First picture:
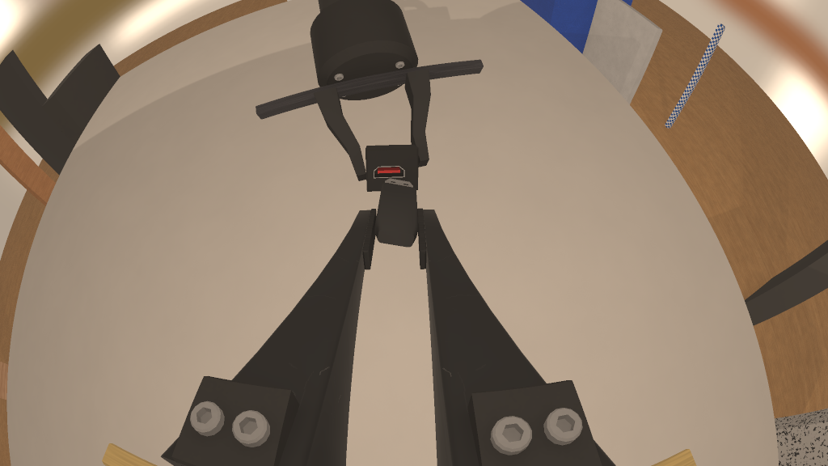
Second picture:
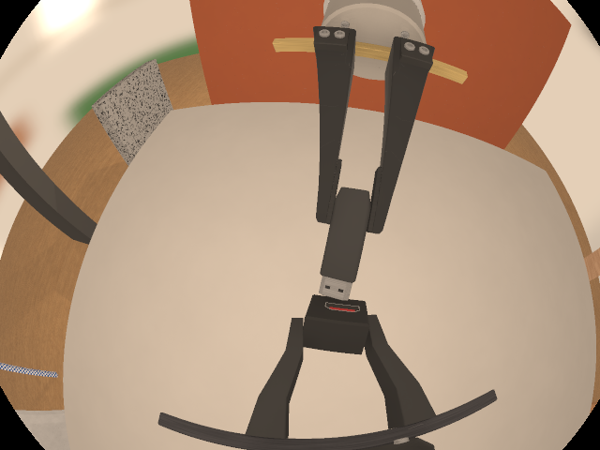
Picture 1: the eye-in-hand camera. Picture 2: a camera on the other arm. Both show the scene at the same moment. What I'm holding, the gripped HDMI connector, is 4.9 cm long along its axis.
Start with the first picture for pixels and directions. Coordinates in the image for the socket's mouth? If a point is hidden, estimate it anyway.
(389, 171)
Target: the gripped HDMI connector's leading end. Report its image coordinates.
(398, 184)
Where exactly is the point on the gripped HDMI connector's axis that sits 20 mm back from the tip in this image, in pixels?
(397, 202)
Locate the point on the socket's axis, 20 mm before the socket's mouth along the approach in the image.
(390, 180)
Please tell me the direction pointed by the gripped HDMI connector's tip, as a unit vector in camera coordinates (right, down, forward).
[-0.02, -0.53, 0.85]
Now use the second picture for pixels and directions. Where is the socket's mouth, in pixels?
(342, 307)
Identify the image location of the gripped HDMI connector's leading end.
(333, 296)
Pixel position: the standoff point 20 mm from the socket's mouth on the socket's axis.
(349, 264)
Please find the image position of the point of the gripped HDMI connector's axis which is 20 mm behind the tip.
(342, 254)
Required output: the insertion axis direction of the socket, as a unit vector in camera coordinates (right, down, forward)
[-0.09, 0.99, 0.14]
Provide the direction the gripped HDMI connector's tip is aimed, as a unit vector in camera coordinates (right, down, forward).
[-0.20, 0.98, -0.02]
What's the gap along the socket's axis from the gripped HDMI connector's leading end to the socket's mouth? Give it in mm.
1.9 mm
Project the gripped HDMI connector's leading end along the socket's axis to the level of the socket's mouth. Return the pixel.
(332, 300)
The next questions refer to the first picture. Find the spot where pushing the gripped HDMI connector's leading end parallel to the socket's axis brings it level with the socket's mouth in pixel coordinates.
(398, 183)
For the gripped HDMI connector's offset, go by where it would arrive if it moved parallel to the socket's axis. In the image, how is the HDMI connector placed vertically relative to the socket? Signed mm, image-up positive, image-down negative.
-5.8 mm
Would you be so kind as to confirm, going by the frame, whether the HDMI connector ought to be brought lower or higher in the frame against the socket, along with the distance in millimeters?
Higher, 5.8 mm
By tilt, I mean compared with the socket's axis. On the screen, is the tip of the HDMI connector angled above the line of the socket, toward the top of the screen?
Yes
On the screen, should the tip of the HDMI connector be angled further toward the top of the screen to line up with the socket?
No
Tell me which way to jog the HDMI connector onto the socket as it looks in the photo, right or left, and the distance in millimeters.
Left, 4.7 millimeters
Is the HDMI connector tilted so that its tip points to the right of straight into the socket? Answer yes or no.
yes
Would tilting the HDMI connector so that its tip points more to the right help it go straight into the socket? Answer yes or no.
no
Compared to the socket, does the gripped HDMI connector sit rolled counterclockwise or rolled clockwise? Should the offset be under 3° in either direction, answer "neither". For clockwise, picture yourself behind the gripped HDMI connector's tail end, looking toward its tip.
Clockwise
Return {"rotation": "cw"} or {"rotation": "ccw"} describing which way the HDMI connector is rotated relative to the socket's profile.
{"rotation": "cw"}
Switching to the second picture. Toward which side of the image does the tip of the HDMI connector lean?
Left
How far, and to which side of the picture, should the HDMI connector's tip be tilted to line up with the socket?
4° to the right
